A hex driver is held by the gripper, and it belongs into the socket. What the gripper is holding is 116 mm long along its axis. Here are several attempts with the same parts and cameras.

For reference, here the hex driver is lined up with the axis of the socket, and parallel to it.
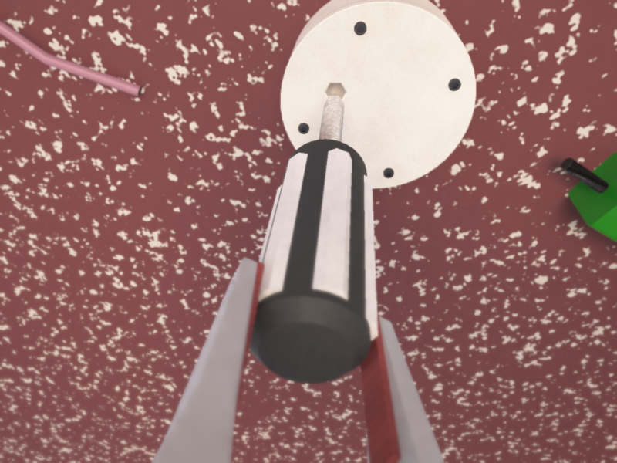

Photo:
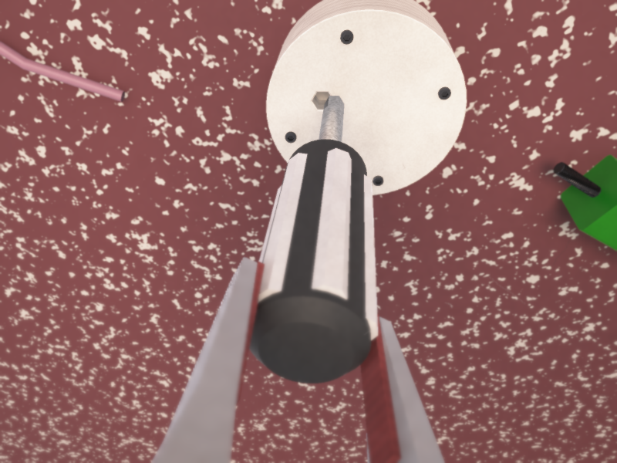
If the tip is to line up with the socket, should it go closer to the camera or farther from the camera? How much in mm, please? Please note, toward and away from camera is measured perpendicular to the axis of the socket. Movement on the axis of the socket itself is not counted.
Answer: Farther, 1.4 mm
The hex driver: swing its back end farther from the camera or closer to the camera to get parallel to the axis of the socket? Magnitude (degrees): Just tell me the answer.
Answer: Farther, 2.6 degrees
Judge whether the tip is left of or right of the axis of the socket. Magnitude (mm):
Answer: Right, 4.5 mm

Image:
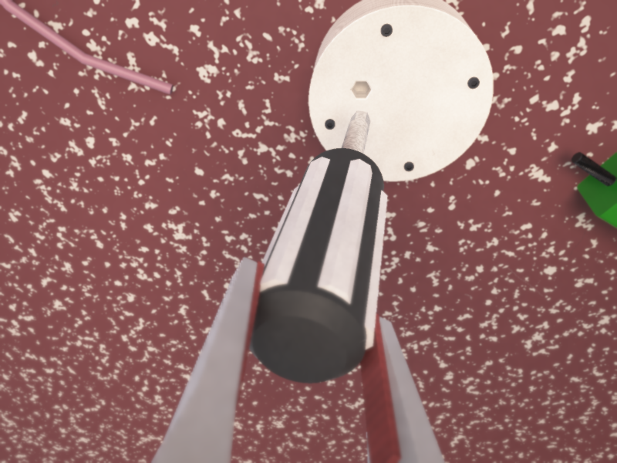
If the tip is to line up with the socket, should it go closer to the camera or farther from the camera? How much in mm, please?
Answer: Closer, 1.7 mm
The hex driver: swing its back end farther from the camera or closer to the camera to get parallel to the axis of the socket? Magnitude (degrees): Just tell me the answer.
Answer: Farther, 3.4 degrees
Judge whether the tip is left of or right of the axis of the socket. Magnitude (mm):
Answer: Left, 0.2 mm

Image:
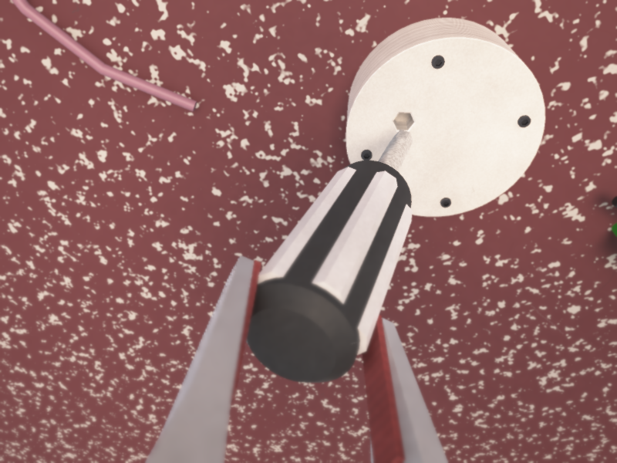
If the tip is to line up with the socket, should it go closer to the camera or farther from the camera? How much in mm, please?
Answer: Closer, 1.7 mm
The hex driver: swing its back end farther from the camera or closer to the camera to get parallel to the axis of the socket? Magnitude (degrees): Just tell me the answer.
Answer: Farther, 9.4 degrees
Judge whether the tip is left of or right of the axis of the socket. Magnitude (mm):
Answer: Left, 1.1 mm

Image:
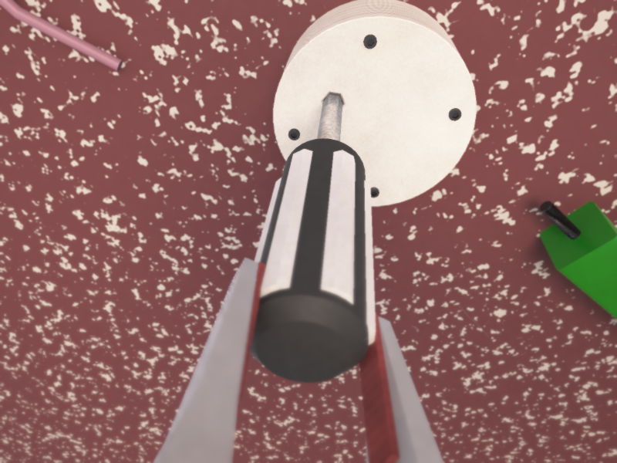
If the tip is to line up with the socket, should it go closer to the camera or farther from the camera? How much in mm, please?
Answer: Farther, 0.1 mm
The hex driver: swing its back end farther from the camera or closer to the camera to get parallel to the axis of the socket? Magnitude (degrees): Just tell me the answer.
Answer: 0.0 degrees
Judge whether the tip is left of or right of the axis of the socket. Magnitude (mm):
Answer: Left, 0.2 mm

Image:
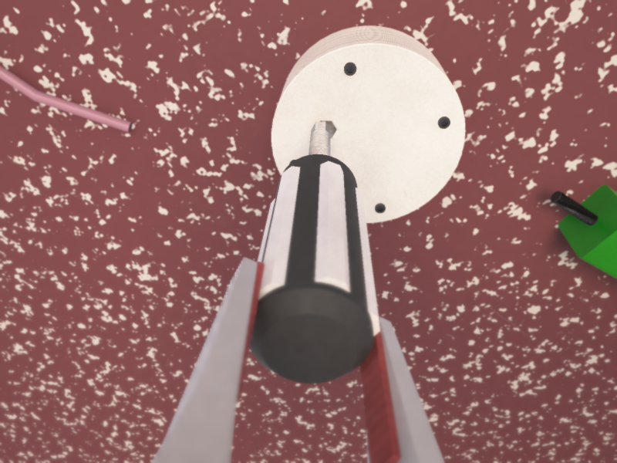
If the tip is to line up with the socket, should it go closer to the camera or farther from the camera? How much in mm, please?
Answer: Farther, 1.6 mm
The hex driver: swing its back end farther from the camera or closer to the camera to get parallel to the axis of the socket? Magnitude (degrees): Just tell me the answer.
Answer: Farther, 3.4 degrees
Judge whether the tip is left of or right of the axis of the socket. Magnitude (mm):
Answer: Left, 2.2 mm

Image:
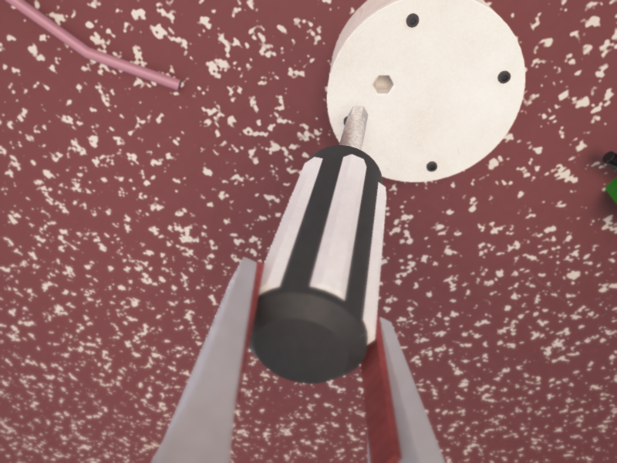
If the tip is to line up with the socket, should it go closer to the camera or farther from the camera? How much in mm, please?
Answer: Closer, 4.5 mm
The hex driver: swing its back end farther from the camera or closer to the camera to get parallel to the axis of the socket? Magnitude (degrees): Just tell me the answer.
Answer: Farther, 2.5 degrees
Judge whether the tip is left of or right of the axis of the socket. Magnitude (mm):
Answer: Left, 10.1 mm

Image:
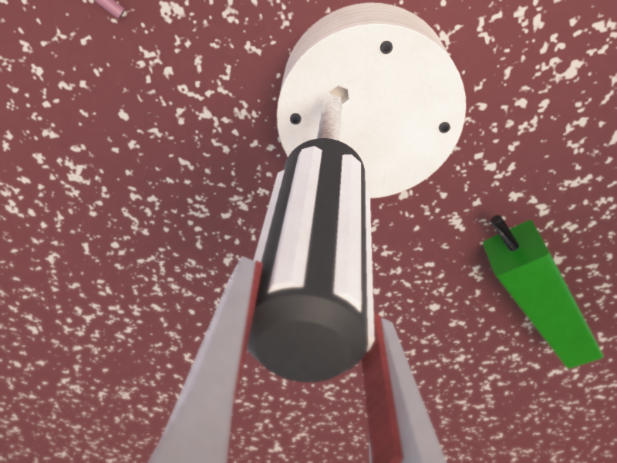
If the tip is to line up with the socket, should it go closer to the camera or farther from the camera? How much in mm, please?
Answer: Farther, 2.6 mm
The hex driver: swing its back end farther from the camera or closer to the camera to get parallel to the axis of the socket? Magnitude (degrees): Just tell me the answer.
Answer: Farther, 2.2 degrees
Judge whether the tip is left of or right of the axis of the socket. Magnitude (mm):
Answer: Left, 2.5 mm
